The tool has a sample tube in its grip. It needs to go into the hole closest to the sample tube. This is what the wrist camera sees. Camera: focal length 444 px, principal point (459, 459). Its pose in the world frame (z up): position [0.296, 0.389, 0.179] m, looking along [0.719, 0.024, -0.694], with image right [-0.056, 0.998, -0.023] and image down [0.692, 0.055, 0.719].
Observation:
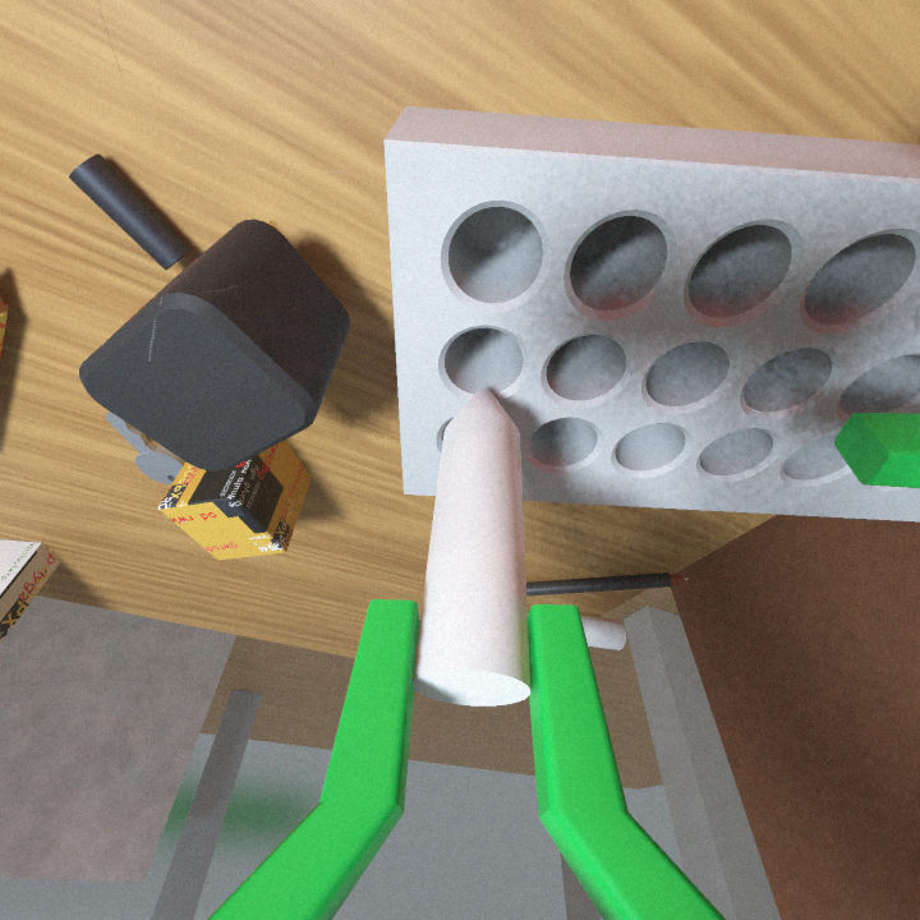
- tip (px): (483, 395)
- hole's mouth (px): (483, 367)
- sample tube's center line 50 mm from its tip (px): (476, 551)
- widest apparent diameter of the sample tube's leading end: 17 px
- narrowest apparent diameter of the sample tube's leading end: 13 px
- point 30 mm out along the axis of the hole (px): (485, 445)
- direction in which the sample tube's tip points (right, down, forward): [0.06, -0.73, 0.68]
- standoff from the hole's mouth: 0.3 mm
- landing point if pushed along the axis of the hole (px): (483, 395)
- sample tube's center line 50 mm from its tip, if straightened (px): (487, 549)
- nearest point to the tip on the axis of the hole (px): (483, 367)
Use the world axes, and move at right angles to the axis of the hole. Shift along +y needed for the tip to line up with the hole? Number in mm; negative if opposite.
-0.9
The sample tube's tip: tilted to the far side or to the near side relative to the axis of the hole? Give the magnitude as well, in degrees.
near side, 1°
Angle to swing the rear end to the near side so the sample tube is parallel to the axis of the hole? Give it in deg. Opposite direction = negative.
1
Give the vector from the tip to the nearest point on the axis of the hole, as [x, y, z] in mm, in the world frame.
[-9.3, -0.9, 0.0]
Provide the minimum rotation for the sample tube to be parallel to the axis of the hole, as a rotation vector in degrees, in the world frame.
[-2, -1, 0]
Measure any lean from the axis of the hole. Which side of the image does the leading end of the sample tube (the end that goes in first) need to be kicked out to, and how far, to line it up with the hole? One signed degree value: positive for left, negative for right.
2°
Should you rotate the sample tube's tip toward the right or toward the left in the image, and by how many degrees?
Toward the left, 2°
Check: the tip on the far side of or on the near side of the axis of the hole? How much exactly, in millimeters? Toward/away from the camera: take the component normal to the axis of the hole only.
far side, 9.3 mm
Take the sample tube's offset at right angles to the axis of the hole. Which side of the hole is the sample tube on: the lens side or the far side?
the far side
